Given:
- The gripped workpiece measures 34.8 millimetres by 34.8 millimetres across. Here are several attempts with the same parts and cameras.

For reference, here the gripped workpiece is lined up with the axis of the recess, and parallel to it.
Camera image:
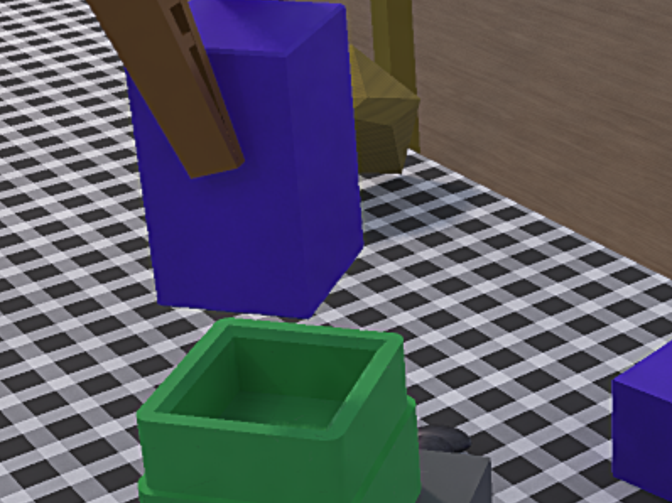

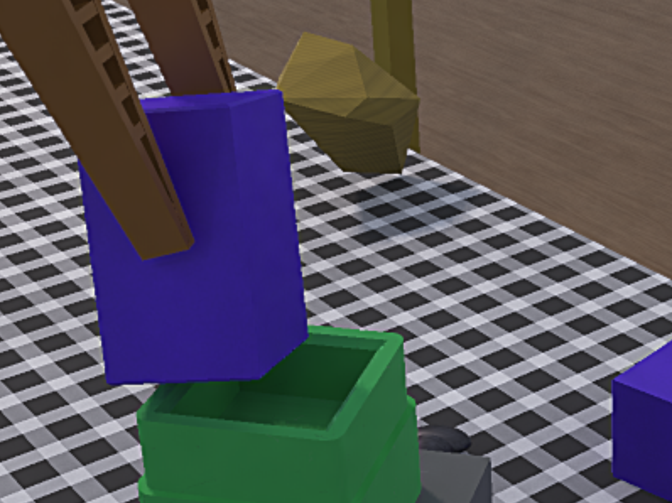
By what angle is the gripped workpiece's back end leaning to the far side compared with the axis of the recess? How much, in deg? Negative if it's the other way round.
16
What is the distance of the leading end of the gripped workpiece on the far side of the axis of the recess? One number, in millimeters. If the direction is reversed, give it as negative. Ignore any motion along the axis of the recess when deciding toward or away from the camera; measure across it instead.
-1.1
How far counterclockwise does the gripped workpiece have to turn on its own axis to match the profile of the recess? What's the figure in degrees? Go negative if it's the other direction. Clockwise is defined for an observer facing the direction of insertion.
-5
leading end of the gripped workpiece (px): (212, 362)
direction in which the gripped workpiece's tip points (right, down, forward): [0.08, 0.98, 0.16]

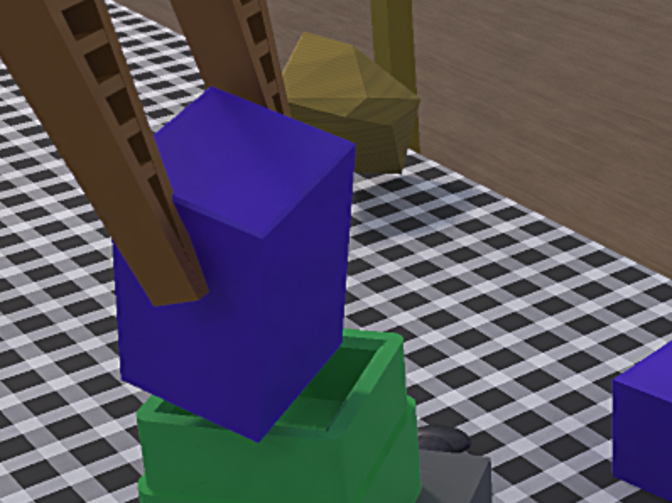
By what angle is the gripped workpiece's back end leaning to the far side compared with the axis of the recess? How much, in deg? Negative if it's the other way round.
-17
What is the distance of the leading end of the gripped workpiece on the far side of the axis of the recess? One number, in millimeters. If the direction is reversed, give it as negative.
-7.2
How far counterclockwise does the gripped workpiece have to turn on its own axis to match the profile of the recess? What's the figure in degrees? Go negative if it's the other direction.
11
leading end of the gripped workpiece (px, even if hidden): (234, 363)
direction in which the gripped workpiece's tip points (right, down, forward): [-0.14, 0.76, 0.64]

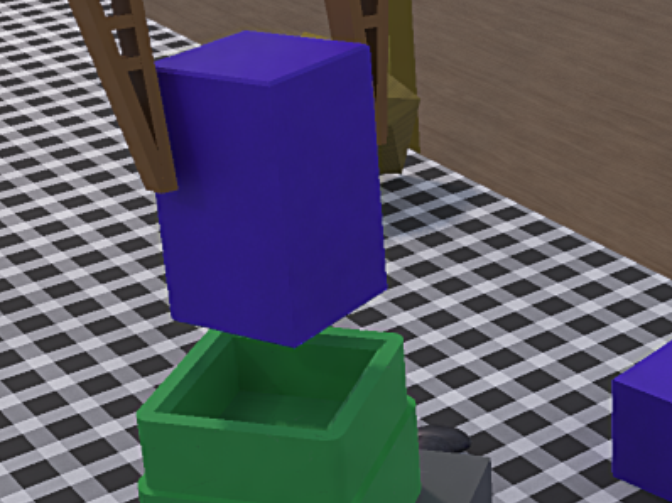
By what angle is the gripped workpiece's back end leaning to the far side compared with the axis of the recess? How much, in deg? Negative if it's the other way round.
4
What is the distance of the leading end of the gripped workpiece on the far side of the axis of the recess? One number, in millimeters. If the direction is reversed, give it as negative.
4.1
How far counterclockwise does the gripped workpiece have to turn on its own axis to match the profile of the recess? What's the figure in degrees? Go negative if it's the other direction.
16
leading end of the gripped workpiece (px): (281, 306)
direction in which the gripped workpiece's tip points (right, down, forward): [0.03, 0.94, 0.35]

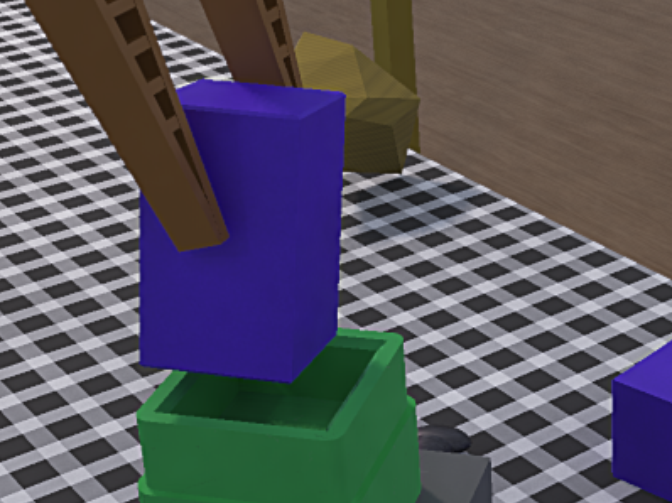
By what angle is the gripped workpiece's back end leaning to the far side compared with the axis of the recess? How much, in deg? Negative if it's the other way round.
9
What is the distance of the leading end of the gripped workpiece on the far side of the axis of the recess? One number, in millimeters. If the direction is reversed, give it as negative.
2.7
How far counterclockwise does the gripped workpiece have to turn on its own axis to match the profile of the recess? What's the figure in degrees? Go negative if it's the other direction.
-4
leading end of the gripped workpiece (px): (242, 351)
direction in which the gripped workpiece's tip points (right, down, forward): [-0.07, 0.97, 0.24]

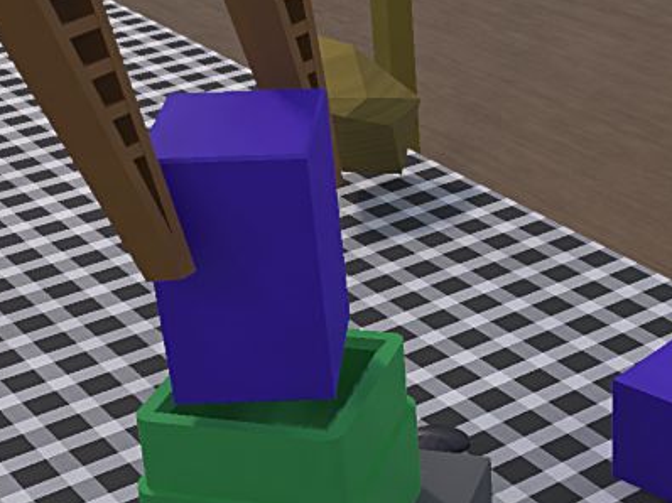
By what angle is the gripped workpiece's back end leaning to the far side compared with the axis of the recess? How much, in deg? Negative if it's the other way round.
-3
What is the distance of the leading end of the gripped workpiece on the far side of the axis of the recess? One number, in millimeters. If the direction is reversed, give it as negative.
-1.9
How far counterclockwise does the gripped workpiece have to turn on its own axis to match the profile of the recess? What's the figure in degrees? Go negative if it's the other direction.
-14
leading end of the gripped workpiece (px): (266, 360)
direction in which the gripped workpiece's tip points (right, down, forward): [0.03, 0.88, 0.47]

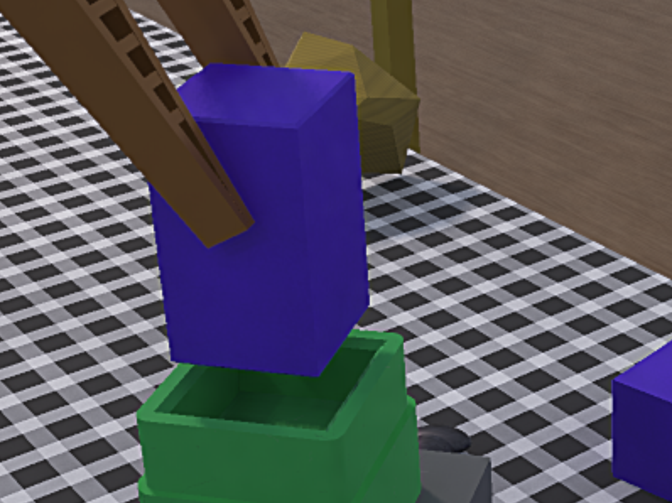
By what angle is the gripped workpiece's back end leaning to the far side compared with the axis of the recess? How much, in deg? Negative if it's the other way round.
0
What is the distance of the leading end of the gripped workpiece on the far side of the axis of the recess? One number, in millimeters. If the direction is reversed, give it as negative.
4.7
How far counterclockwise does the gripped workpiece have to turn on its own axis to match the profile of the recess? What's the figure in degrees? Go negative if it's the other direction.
0
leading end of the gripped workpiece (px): (274, 334)
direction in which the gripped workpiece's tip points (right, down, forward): [0.01, 0.91, 0.41]

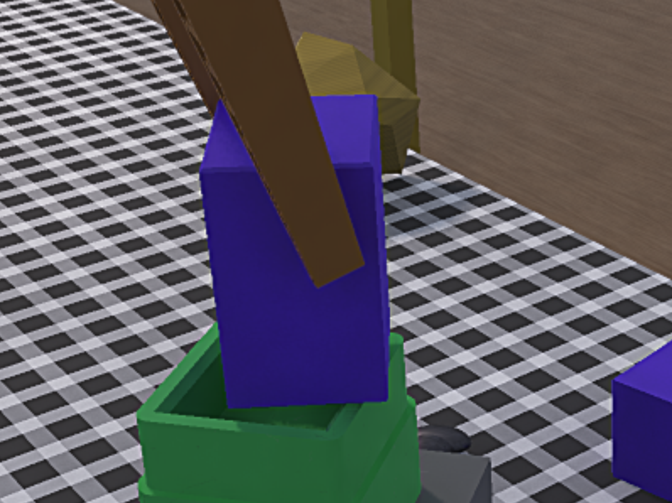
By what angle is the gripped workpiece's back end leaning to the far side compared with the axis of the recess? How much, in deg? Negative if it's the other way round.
-4
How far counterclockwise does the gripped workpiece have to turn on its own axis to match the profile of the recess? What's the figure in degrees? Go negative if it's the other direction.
-17
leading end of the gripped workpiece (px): (313, 362)
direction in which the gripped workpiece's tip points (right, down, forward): [0.00, 0.87, 0.48]
